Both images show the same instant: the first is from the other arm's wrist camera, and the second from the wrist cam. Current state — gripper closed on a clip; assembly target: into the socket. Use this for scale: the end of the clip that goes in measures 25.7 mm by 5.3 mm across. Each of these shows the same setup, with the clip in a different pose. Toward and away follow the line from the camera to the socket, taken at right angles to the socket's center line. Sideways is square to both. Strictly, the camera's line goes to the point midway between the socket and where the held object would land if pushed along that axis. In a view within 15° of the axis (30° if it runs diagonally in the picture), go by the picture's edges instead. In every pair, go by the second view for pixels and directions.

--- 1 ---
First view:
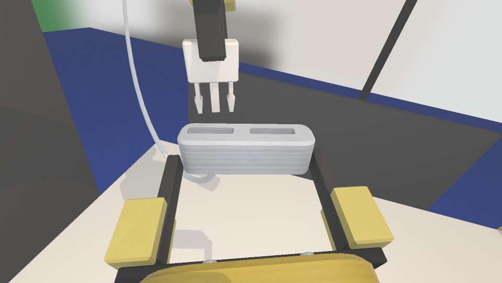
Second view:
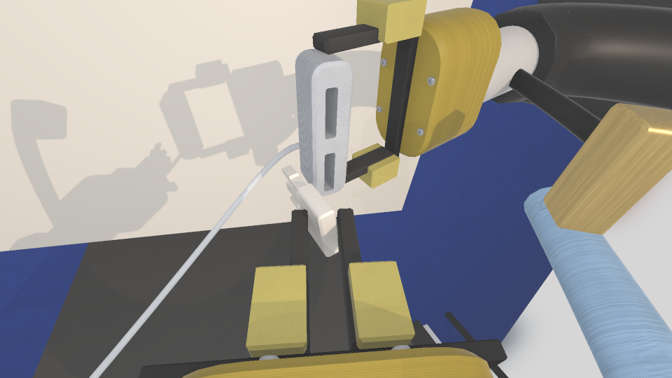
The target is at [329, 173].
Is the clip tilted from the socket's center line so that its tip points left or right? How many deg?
5° left
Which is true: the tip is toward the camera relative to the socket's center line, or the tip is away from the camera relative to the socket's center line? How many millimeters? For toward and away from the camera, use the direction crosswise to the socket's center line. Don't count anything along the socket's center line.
10.1 mm toward
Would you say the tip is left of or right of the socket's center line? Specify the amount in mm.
21.3 mm left
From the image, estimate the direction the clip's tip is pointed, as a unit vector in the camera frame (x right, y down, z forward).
[-0.51, -0.55, 0.66]
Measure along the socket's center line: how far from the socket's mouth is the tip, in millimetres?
0.5 mm

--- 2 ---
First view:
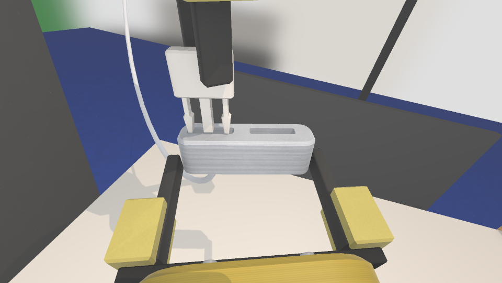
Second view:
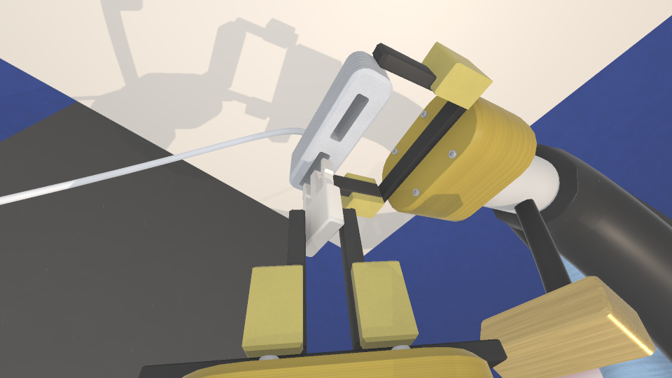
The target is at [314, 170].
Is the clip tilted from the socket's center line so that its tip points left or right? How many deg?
2° left
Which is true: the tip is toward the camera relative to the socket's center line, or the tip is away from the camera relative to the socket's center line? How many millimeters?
1.3 mm away
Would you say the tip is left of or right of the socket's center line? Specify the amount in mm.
1.4 mm right
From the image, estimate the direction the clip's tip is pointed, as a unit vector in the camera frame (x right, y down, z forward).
[-0.08, -0.70, 0.71]
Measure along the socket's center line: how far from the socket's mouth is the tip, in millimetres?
1.3 mm

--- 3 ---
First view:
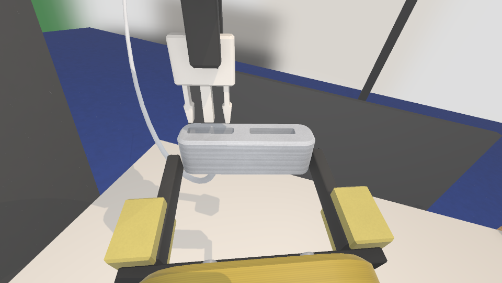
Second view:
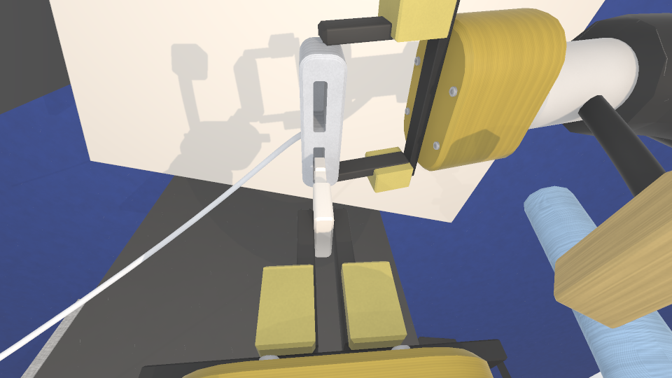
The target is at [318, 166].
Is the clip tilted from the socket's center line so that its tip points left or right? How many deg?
0°
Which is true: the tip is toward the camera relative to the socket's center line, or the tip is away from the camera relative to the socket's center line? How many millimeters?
0.0 mm
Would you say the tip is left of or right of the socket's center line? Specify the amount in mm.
0.0 mm
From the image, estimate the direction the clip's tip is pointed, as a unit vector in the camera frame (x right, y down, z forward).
[-0.08, -0.70, 0.71]
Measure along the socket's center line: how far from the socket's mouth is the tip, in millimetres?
6.6 mm

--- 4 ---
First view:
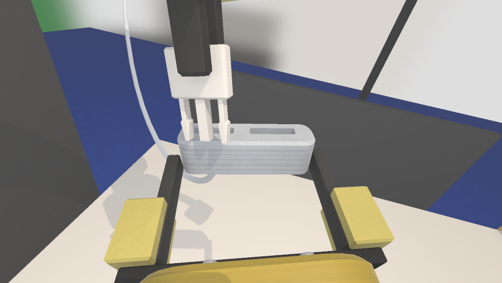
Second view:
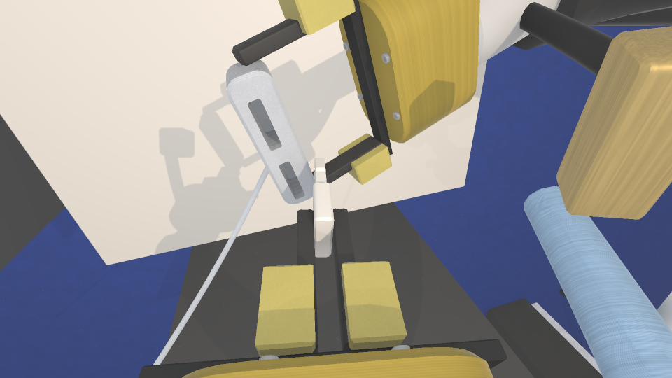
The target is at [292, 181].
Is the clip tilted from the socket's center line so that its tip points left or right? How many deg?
14° right
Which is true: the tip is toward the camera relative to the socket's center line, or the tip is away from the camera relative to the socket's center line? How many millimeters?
0.8 mm toward
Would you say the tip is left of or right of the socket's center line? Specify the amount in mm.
15.2 mm right
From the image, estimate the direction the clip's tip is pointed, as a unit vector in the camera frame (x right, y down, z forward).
[-0.08, -0.70, 0.71]
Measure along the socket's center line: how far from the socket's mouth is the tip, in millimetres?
4.0 mm

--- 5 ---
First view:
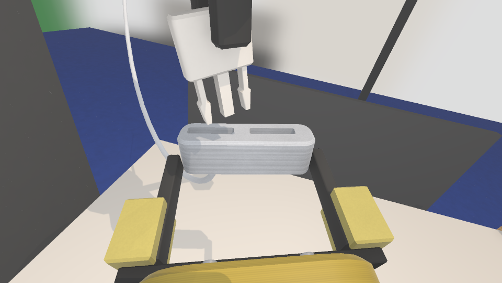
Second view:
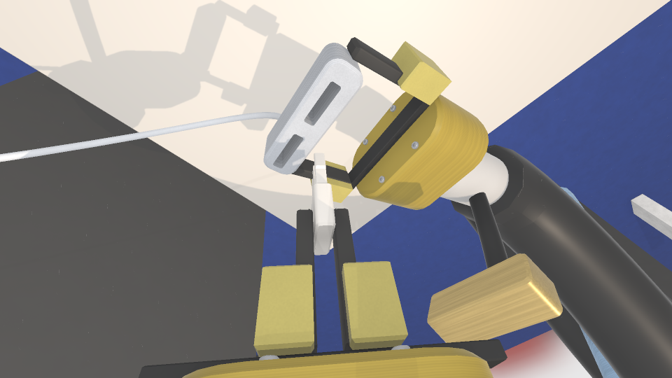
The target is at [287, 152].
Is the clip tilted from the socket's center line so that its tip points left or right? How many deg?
1° left
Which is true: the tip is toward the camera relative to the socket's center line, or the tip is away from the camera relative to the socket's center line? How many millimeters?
3.2 mm toward
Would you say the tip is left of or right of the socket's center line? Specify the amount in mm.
16.8 mm right
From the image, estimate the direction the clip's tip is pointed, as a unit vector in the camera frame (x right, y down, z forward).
[-0.09, -0.79, 0.61]
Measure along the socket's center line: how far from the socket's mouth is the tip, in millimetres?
18.1 mm

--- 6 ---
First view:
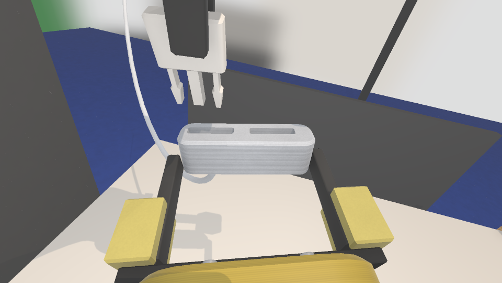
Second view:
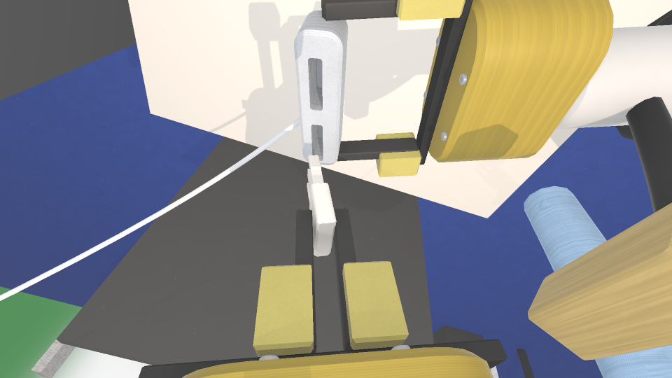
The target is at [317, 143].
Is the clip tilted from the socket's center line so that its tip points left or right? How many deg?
17° left
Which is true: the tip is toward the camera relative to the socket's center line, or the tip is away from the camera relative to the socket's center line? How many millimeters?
4.0 mm away
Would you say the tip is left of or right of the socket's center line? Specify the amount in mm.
1.0 mm right
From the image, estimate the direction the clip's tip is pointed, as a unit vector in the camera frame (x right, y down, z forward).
[-0.18, -0.74, 0.65]
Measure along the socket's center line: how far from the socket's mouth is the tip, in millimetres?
17.8 mm
